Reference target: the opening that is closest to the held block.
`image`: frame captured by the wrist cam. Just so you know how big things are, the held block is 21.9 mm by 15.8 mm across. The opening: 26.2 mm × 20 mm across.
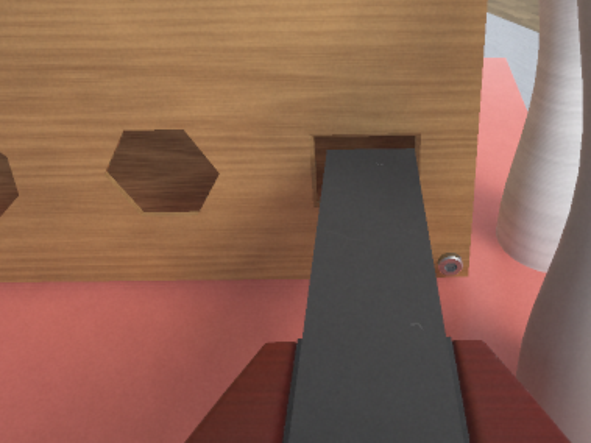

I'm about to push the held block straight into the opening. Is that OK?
Yes. It's lined up and straight, so slide it straight in.
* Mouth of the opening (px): x=365, y=171
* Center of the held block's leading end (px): x=371, y=175
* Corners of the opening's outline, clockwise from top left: x=313, y=138, x=416, y=137, x=415, y=203, x=317, y=204
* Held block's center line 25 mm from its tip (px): x=372, y=241
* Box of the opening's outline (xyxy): [313, 137, 416, 204]
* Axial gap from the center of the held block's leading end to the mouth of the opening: 2 mm
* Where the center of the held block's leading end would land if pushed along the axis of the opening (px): x=371, y=171
